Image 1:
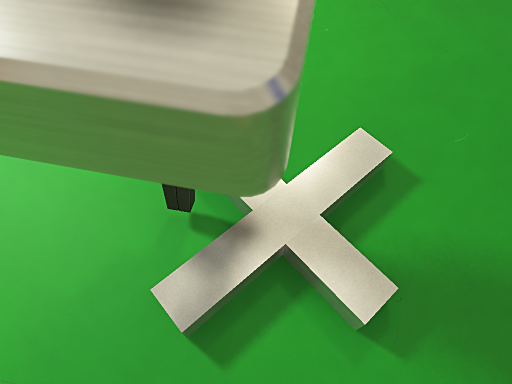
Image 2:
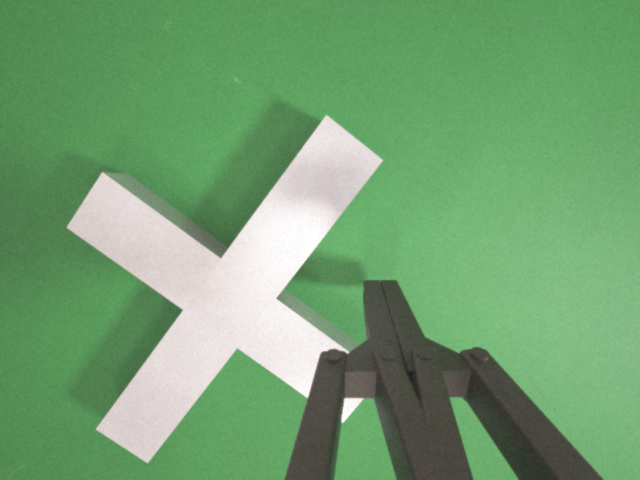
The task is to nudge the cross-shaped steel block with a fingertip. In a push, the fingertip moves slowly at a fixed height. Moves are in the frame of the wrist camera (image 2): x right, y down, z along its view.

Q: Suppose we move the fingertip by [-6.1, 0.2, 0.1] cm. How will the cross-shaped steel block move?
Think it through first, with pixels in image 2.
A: The push goes from [379, 290] to [231, 294].
In image 2, it goes mostly left.
The center of mass is at [234, 297].
The push's line passes through the center of mass.
Pushing left, through the center of mass, slides it with almost no turn.
Answer: It slides along with almost no turn.

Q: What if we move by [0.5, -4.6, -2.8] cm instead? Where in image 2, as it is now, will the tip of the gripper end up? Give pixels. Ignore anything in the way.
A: [408, 162]
